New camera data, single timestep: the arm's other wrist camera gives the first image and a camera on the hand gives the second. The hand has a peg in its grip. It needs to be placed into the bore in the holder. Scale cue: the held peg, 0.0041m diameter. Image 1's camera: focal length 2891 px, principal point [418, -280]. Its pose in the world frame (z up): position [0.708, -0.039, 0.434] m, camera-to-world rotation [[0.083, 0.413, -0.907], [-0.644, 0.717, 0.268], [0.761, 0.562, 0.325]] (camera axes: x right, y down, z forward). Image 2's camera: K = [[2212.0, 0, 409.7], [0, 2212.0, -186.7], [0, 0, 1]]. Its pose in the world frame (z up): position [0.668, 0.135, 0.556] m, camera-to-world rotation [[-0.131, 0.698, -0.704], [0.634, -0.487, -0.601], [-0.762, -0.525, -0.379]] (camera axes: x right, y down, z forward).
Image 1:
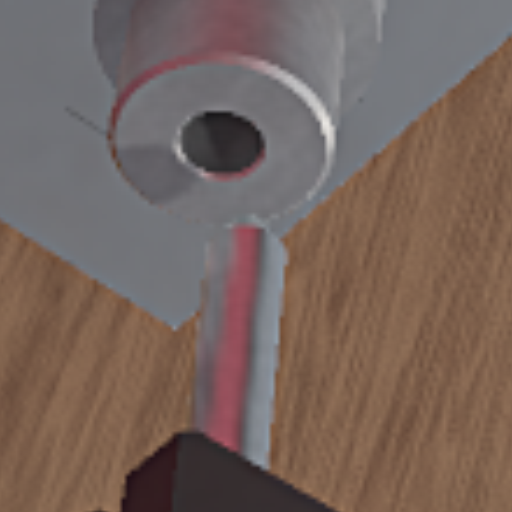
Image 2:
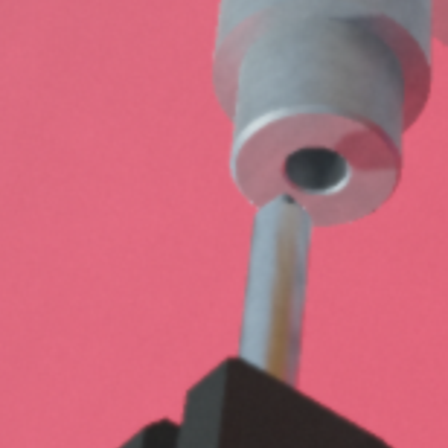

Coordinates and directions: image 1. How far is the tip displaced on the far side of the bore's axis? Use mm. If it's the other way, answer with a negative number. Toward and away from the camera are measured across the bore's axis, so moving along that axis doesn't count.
+1.2
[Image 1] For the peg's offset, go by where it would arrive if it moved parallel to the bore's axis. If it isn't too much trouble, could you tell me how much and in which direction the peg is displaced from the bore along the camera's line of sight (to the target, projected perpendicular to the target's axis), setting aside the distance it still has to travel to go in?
1.2 mm away from the camera
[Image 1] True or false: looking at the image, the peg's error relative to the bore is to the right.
True
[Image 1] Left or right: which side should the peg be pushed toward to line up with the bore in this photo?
left
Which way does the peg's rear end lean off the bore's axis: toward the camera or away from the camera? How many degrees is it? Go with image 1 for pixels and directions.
2° away
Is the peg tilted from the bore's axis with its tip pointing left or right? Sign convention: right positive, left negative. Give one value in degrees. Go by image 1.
-1
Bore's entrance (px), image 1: [220, 146]
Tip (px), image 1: [249, 219]
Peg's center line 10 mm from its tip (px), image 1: [235, 363]
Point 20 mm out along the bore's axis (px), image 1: [180, 426]
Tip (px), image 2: [285, 198]
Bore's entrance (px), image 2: [315, 171]
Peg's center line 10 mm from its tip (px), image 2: [274, 308]
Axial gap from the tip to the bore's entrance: 4.0 mm
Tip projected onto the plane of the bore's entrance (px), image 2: [288, 155]
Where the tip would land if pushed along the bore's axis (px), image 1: [256, 168]
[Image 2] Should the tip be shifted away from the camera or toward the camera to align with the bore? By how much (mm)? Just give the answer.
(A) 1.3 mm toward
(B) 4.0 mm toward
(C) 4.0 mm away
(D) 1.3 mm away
D
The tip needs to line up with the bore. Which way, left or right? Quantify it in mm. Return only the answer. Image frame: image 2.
2.0 mm right
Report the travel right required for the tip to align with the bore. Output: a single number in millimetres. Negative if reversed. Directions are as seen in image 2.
+2.0
